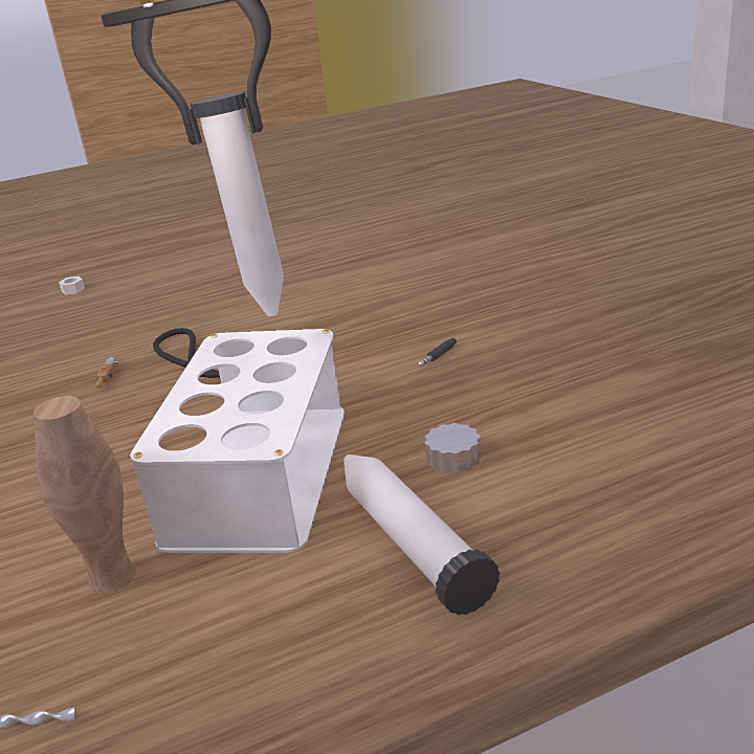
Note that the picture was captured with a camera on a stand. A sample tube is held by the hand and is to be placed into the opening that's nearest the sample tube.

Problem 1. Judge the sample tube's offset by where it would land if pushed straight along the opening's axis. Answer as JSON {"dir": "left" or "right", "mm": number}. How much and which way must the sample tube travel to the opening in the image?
{"dir": "right", "mm": 5.4}
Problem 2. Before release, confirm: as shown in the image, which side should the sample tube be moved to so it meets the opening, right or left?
Right
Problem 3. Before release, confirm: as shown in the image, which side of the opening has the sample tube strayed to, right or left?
Left
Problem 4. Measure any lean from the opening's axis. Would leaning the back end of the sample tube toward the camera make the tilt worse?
No
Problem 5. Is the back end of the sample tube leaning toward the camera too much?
No
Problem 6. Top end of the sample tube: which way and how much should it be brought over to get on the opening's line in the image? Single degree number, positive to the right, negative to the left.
4.1°
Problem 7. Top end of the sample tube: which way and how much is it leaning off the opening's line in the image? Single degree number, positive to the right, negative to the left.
-4.1°
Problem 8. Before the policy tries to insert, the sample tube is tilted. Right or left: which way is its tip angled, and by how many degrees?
Right, 4.1 degrees
